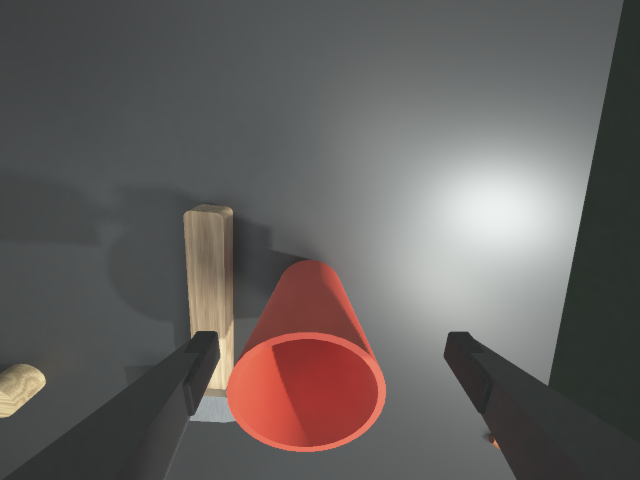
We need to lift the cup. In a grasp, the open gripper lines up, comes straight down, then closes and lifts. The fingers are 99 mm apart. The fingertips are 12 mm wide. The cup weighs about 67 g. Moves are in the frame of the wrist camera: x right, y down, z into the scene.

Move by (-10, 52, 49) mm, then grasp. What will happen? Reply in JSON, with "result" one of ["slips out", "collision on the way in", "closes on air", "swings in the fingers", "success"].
{"result": "slips out"}

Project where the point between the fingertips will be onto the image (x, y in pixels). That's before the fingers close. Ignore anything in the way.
(313, 397)

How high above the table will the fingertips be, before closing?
70 mm

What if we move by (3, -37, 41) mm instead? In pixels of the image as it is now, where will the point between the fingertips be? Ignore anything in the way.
(334, 254)

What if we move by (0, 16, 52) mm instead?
(329, 336)

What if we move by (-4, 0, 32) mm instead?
(323, 321)

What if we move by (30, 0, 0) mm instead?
(403, 344)

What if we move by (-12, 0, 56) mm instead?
(310, 310)

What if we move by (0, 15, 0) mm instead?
(333, 378)

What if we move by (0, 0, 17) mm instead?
(332, 330)

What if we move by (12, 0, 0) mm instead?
(361, 344)
